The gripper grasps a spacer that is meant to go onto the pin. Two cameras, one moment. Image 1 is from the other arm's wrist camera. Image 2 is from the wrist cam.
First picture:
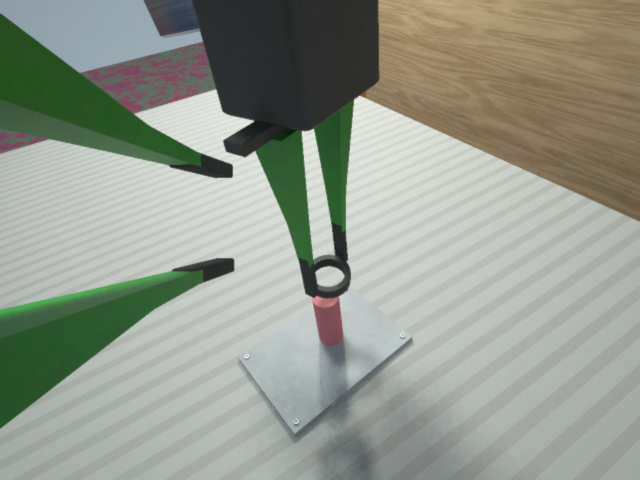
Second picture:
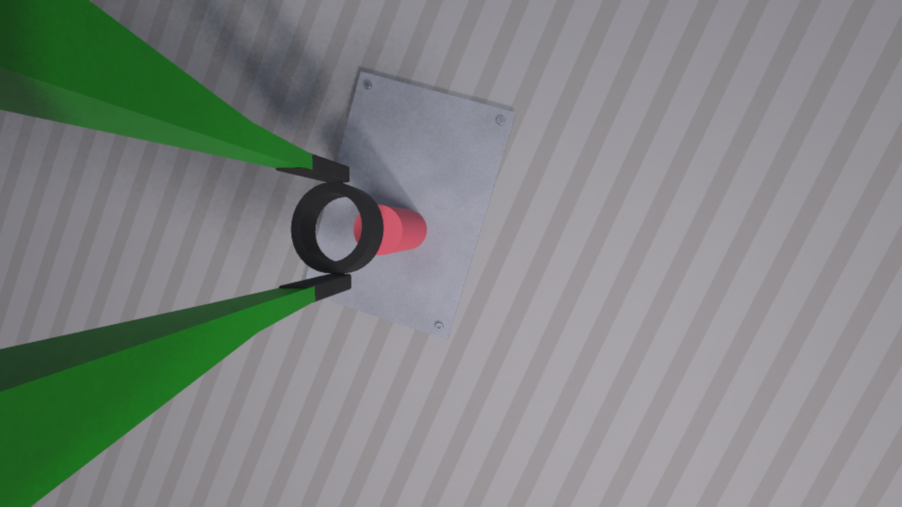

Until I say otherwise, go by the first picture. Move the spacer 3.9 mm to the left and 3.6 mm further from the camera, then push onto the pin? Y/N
No. Swing the spacer's back end 2° to the left and 9° further from the camera, pivoting on its leading end. Then make that move, and slide it straight on.
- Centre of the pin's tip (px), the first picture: (325, 296)
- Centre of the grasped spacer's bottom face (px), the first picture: (328, 279)
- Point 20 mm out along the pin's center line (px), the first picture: (322, 277)
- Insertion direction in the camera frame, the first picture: [0.11, 0.75, 0.65]
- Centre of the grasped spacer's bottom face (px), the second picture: (344, 229)
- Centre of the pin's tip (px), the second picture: (377, 230)
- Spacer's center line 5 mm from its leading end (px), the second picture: (336, 228)
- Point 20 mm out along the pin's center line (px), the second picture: (359, 230)
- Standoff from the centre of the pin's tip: 20.6 mm
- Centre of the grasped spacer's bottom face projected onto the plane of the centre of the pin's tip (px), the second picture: (364, 229)
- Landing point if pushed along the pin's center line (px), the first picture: (331, 299)
